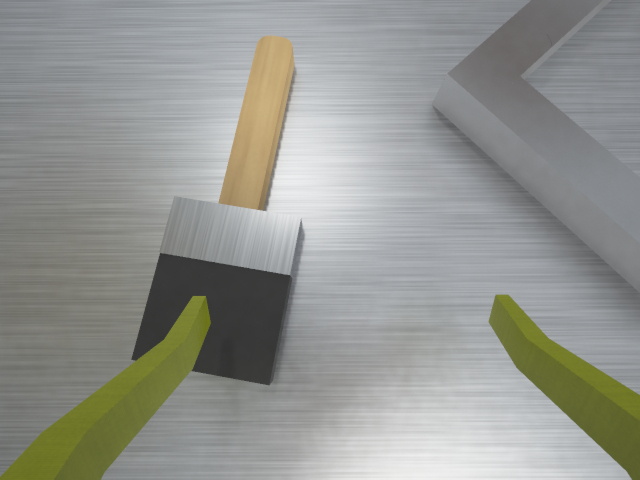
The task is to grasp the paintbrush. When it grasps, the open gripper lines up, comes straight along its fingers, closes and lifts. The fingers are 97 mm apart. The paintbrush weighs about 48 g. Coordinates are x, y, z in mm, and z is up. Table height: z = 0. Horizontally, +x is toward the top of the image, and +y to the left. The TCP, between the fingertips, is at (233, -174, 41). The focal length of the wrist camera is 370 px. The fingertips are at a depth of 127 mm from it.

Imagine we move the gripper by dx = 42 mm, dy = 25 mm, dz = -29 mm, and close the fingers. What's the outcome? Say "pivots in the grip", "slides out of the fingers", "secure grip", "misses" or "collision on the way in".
collision on the way in
